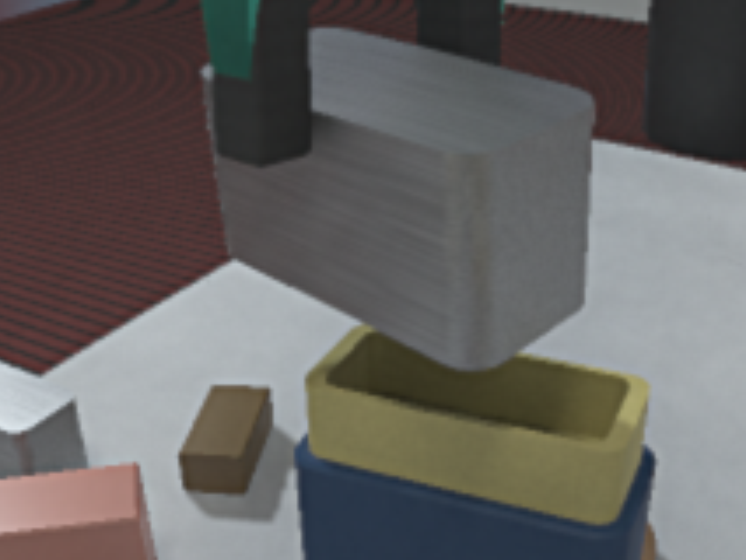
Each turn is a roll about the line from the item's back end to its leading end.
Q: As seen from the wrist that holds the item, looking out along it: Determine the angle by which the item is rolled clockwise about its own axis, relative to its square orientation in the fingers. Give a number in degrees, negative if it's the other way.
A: 0
